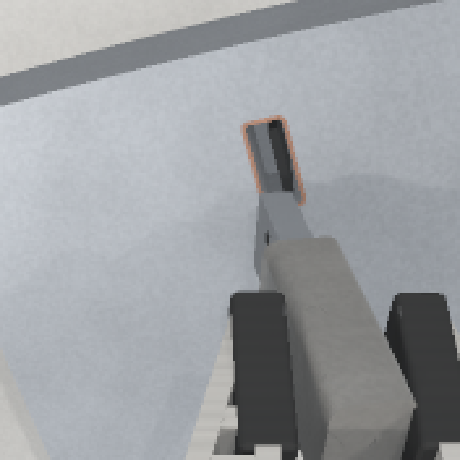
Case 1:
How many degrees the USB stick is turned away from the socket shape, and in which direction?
17° clockwise
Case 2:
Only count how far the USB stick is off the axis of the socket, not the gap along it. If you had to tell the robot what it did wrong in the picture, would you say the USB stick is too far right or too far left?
I'd say it's too far left.
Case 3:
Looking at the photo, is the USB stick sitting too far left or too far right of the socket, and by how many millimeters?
Too far left, 0.7 mm
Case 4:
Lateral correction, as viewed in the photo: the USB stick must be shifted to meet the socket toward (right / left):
Right
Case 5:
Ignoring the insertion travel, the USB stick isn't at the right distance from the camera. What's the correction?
Bring it closer to the camera.
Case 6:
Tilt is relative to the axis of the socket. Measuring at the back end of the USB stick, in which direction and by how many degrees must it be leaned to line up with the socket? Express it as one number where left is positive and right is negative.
+14°
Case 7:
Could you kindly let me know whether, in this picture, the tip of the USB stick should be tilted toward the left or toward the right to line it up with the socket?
The tip should be tilted toward the right.
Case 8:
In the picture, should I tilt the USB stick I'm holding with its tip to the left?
No
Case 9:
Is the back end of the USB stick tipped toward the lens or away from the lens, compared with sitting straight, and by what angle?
Away from the lens, 11°
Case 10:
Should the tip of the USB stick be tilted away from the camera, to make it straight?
Yes
